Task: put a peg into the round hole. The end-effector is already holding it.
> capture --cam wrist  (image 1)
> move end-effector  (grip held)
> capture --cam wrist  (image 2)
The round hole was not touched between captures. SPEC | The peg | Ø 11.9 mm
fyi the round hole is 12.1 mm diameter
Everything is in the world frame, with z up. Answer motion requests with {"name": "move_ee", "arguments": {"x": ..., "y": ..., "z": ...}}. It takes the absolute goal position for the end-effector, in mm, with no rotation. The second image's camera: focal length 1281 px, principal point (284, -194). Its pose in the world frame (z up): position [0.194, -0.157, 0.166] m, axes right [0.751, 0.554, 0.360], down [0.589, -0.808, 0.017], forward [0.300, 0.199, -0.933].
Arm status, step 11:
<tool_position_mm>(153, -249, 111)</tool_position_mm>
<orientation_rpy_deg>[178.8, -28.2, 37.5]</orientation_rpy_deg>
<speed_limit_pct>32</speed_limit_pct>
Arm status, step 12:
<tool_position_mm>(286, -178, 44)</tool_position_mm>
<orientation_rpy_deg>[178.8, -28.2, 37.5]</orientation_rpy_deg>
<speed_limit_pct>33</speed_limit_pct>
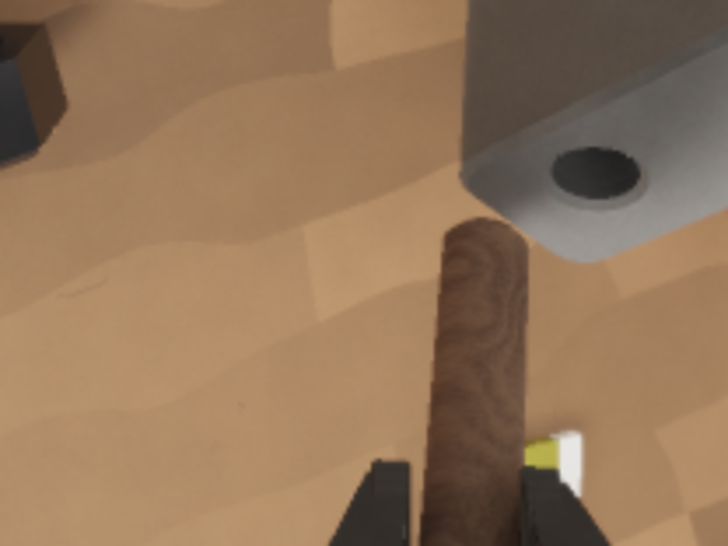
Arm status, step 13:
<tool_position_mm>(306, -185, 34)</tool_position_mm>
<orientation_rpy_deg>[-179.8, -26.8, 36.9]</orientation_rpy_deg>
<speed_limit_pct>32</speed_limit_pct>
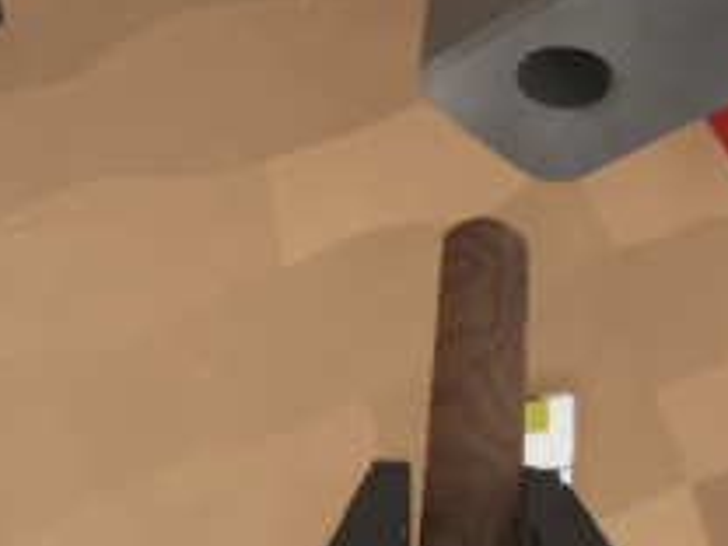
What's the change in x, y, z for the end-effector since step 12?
(20, -7, -10)
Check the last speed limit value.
32%
